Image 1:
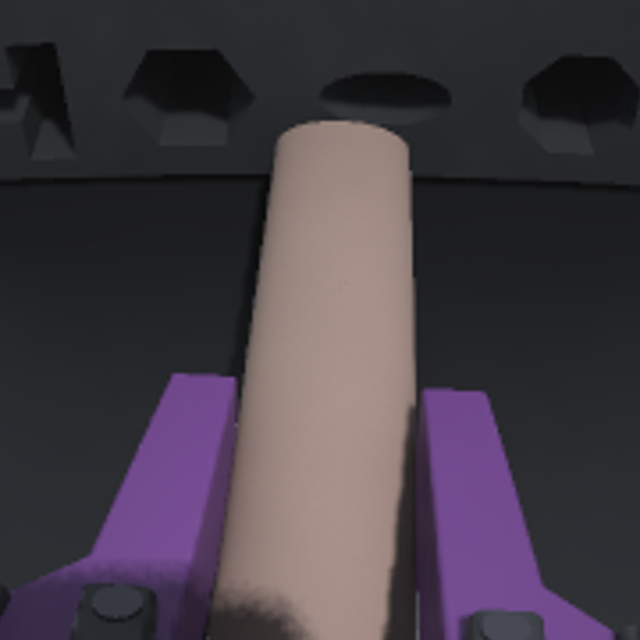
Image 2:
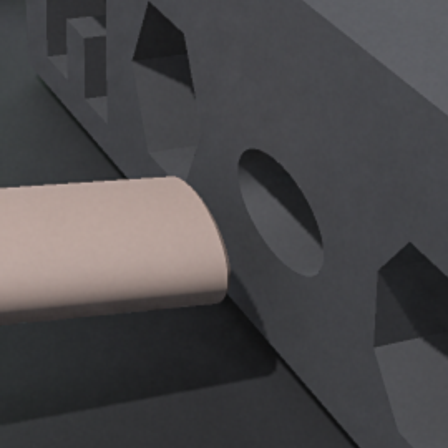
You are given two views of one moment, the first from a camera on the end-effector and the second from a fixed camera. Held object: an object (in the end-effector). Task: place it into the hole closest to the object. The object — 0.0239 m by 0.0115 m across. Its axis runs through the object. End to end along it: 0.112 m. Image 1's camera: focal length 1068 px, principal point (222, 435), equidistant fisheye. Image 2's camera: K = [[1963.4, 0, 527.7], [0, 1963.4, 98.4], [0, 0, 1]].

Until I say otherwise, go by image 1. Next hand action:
Swing the object's back end 5 degrees away from the camera, pivoting on its tip. Shift the object 8.2 mm right and 5.4 mm towards the camera. Then push it straight in.

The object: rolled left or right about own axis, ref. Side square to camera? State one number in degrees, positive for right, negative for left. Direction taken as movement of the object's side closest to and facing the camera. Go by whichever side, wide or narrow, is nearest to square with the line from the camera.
0
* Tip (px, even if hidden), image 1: (342, 146)
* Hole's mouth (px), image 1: (385, 98)
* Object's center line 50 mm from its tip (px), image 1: (332, 334)
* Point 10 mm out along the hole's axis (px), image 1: (388, 131)
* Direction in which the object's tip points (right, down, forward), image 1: [0.11, -0.75, 0.66]
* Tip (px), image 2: (197, 238)
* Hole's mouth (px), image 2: (278, 211)
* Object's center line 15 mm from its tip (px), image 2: (71, 248)
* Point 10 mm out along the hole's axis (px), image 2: (196, 225)
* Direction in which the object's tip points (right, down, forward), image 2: [0.87, -0.05, 0.49]
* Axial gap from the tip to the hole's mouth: 6.8 mm
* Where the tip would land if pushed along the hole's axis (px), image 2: (250, 228)
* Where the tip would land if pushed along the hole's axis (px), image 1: (342, 124)

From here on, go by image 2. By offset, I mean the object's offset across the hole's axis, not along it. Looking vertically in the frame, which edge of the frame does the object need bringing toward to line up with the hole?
The top edge
